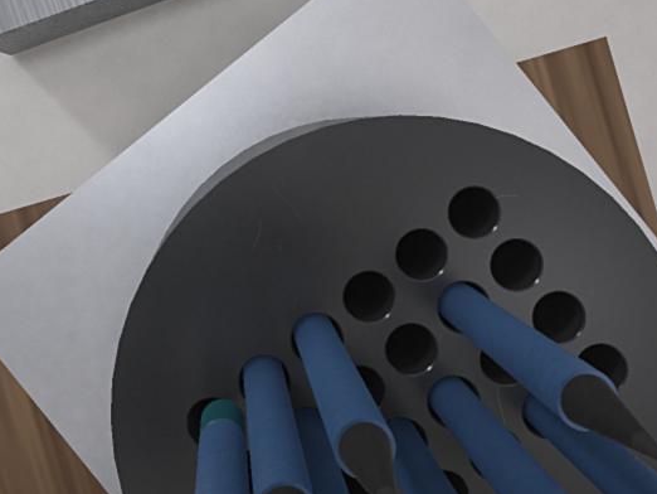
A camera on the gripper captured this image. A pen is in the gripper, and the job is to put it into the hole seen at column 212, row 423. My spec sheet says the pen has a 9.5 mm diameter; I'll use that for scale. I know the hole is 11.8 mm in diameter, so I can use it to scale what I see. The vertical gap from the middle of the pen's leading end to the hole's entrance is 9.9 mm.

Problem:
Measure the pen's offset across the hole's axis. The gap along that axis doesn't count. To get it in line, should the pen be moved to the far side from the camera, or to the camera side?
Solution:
To the far side from the camera, 5.1 mm.

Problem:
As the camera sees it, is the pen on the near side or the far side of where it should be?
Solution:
the near side

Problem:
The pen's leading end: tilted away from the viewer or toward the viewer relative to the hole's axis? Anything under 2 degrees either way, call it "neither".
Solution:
neither

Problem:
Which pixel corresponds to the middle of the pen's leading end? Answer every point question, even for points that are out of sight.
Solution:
(223, 419)

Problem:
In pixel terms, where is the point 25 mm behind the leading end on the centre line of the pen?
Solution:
(222, 475)

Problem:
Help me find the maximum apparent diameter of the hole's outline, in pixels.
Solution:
51 px

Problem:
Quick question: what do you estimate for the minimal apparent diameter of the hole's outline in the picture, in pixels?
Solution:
50 px

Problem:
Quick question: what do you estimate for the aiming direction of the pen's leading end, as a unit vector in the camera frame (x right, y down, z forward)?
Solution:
[0.01, -0.01, 1.00]

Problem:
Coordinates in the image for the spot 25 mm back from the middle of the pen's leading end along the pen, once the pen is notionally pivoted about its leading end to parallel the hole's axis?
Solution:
(223, 474)

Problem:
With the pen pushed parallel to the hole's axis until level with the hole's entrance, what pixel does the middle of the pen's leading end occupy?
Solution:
(222, 401)
